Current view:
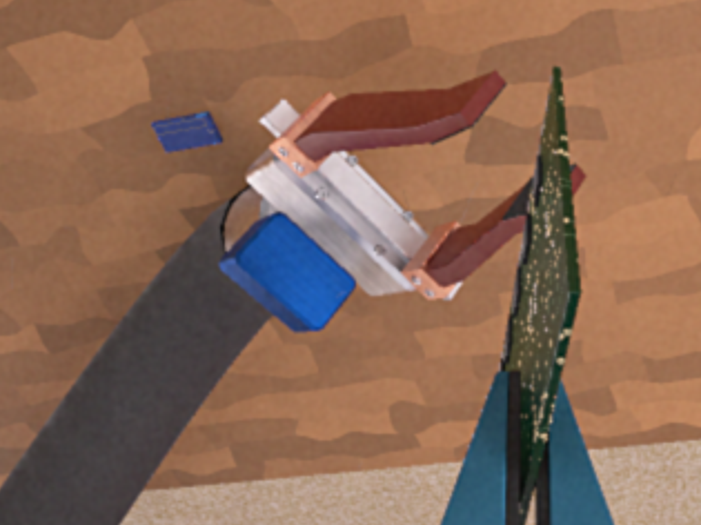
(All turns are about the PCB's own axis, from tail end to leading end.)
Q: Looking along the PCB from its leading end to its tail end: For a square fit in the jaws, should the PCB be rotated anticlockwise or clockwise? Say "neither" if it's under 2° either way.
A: clockwise
